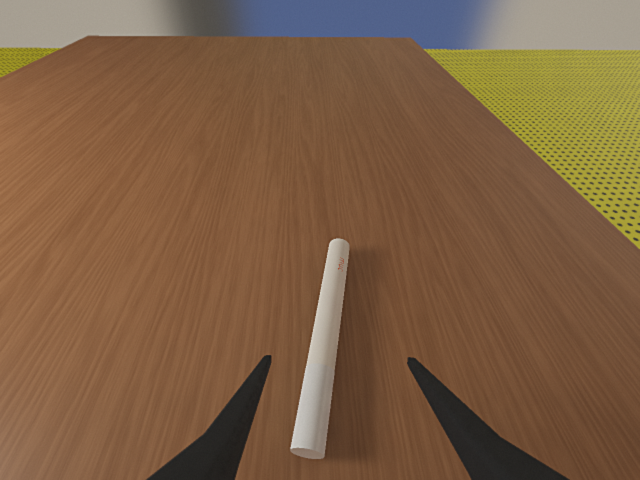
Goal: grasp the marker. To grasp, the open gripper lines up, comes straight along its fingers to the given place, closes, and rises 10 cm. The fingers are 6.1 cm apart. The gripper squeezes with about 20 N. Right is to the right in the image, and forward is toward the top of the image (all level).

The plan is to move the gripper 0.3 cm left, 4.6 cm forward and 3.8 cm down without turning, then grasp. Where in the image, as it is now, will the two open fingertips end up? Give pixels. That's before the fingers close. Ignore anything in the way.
(280, 317) and (376, 319)

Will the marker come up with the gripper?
Yes
